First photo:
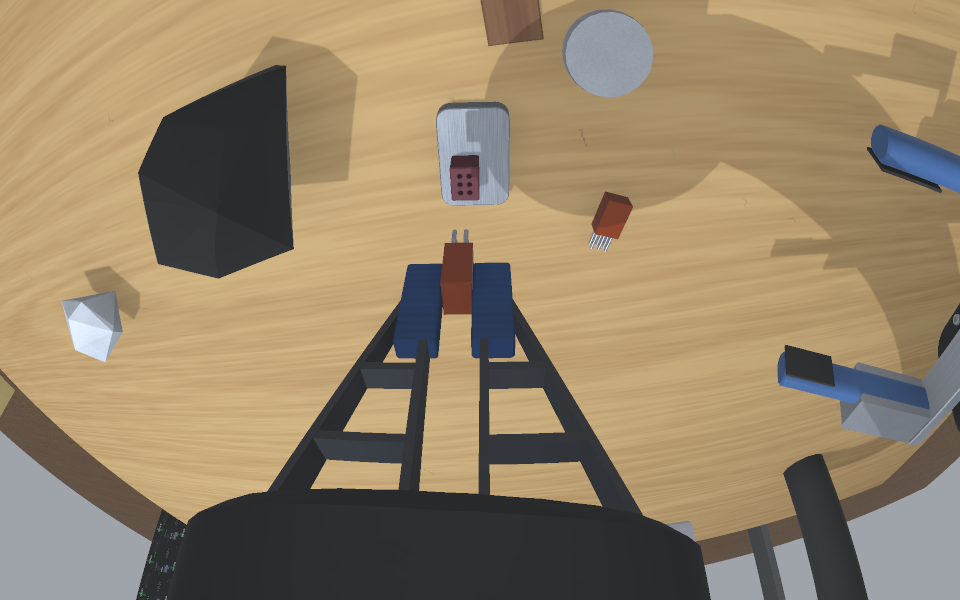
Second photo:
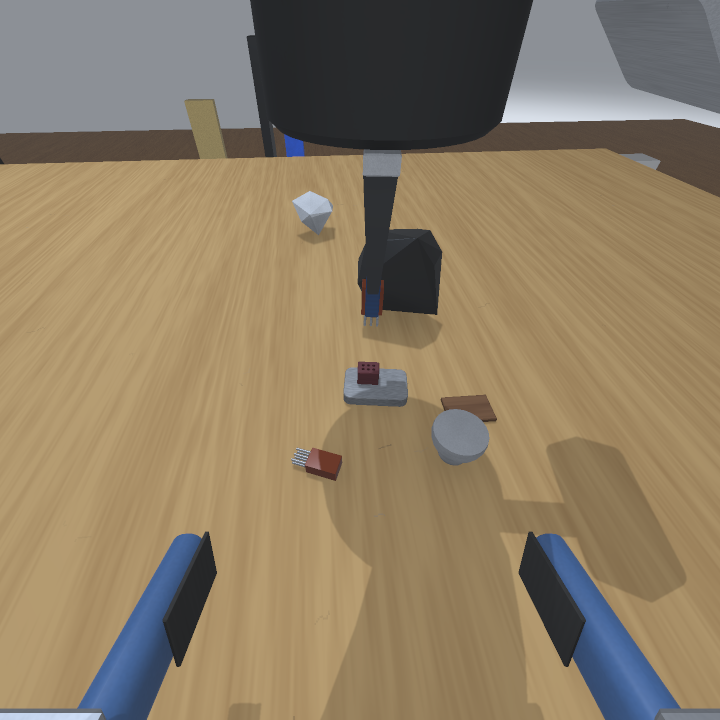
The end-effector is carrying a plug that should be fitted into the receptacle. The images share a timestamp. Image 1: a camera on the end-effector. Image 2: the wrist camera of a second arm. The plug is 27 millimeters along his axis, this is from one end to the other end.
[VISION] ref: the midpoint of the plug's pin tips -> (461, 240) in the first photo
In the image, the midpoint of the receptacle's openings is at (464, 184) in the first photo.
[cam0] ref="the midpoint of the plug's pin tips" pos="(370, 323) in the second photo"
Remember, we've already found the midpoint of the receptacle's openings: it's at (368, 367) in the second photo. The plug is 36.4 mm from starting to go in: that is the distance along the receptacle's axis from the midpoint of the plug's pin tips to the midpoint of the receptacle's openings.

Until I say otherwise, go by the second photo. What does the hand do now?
It's lined up and straight, so guide it straight in.
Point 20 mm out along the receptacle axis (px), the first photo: (462, 212)
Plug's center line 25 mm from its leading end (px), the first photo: (457, 295)
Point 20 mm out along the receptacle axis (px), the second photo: (369, 344)
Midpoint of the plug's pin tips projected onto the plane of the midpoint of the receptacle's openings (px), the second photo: (368, 367)
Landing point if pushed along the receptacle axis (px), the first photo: (464, 184)
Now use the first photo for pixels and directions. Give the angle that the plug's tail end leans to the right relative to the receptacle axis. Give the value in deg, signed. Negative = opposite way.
0
